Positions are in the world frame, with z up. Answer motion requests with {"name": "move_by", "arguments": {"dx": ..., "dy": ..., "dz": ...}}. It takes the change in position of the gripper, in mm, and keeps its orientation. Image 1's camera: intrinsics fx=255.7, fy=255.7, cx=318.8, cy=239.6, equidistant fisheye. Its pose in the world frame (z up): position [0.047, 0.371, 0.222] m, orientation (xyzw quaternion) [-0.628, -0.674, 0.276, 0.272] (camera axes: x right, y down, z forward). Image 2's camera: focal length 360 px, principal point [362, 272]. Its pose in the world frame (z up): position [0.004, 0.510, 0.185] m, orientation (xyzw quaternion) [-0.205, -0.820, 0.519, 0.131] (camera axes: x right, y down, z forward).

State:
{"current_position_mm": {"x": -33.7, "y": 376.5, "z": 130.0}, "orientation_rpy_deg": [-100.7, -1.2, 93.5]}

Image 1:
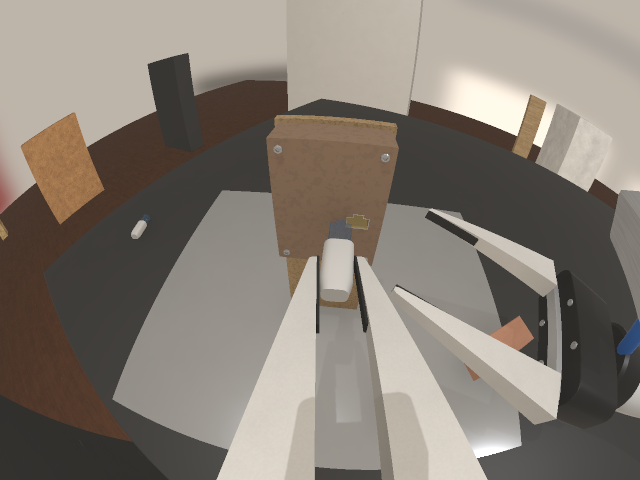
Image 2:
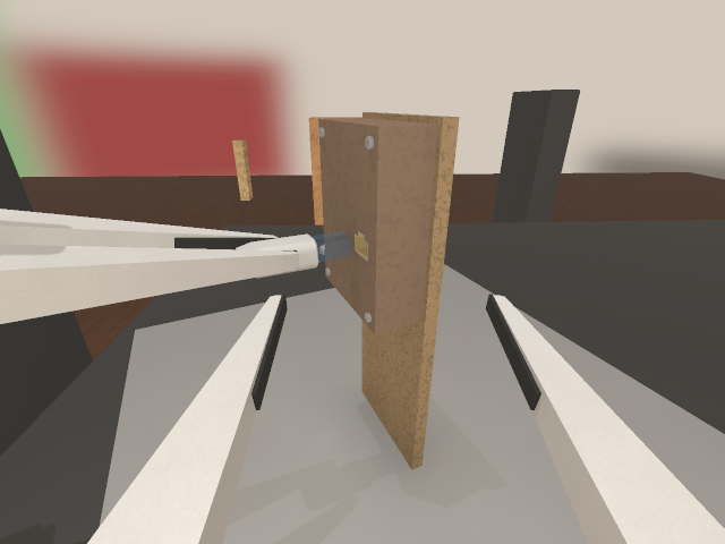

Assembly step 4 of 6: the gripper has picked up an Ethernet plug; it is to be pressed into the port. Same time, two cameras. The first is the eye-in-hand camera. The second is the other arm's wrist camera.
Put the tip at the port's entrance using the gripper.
{"name": "move_by", "arguments": {"dx": -2.3, "dy": 9.1, "dz": 1.7}}
